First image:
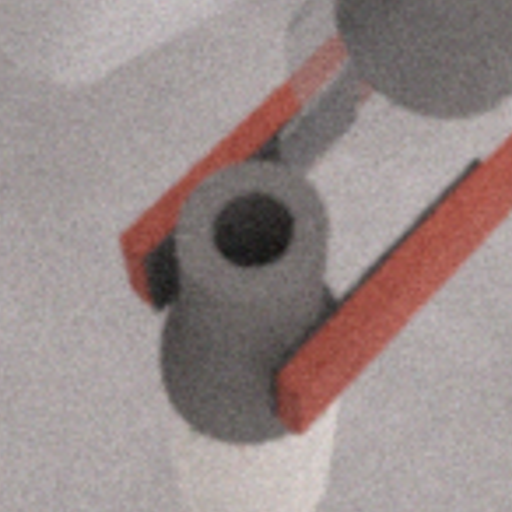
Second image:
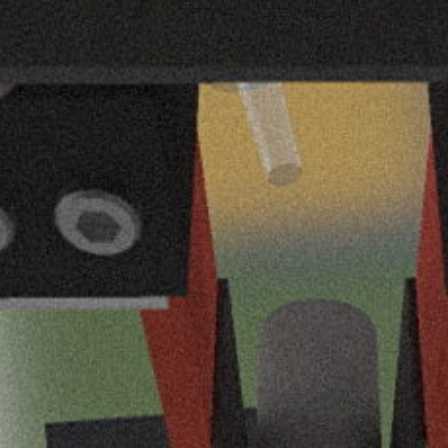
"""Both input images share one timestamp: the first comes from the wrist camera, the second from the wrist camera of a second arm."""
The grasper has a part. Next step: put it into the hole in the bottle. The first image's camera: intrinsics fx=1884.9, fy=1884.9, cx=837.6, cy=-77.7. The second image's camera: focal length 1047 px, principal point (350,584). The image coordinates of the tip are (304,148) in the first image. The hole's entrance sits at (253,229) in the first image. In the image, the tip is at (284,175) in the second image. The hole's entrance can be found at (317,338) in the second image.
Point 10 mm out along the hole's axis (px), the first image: (253,196)
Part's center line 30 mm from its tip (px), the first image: (437,20)
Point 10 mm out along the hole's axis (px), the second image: (316,276)
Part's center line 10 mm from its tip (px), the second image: (266,112)
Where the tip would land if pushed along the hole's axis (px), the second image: (284,328)
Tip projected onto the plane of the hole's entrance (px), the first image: (298,241)
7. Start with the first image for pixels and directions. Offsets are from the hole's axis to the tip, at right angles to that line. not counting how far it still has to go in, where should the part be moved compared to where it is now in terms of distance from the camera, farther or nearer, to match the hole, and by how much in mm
farther, 1 mm
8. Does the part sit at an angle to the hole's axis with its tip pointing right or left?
Left
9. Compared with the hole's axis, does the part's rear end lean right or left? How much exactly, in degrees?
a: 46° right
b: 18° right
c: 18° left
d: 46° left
b
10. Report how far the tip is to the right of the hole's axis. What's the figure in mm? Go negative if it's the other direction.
4
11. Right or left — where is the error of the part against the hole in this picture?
Right
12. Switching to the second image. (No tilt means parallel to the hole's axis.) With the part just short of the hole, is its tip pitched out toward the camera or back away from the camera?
Back away from the camera
